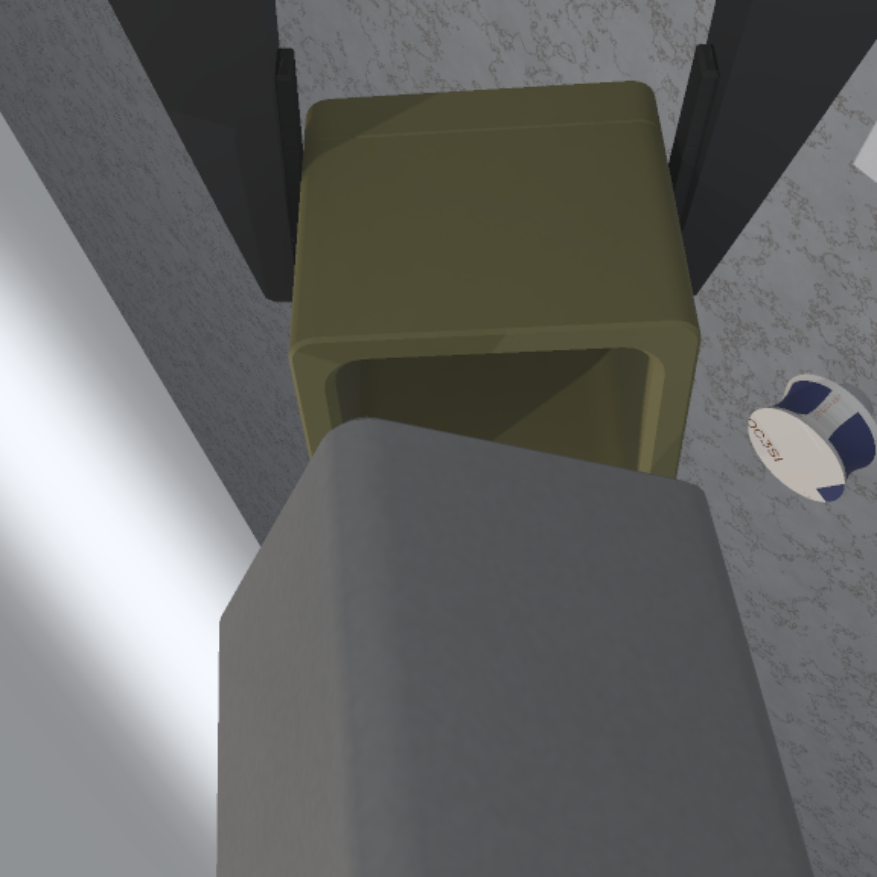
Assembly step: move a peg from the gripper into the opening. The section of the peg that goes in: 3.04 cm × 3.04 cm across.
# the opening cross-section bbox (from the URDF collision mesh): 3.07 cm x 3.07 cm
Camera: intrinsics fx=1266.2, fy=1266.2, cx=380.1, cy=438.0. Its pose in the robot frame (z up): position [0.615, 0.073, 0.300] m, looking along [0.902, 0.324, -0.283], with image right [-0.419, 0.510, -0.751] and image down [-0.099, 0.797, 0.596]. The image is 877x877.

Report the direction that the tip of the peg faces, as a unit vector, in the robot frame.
[0.67, -0.45, -0.59]
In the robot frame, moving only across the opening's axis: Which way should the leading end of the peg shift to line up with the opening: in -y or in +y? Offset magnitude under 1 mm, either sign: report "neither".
+y
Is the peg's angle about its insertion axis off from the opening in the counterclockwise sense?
No.
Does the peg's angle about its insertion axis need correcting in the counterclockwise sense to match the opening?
Yes.
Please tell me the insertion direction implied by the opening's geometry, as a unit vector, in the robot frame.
[0.62, -0.43, -0.65]
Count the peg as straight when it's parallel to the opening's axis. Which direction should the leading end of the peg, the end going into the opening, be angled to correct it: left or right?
right
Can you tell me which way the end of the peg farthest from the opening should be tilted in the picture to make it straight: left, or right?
Left
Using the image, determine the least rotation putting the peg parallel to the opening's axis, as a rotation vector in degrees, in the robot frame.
[3, 4, 0]
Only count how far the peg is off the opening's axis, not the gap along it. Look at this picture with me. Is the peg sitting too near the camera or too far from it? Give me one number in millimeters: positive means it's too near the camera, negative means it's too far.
+21.2 mm
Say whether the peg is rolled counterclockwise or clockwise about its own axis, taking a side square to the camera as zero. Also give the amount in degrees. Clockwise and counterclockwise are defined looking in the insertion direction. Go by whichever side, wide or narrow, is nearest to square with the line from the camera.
Clockwise, 28°
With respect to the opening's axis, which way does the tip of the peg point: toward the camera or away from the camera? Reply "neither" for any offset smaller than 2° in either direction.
neither
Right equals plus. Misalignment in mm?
-4.3 mm
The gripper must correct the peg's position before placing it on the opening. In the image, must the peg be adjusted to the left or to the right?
To the right
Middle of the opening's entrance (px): [494, 456]
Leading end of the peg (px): [450, 554]
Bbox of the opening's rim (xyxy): [331, 352, 657, 541]
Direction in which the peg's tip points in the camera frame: [-0.07, -0.78, 0.62]
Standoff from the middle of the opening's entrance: 25.0 mm
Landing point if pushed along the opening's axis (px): [444, 320]
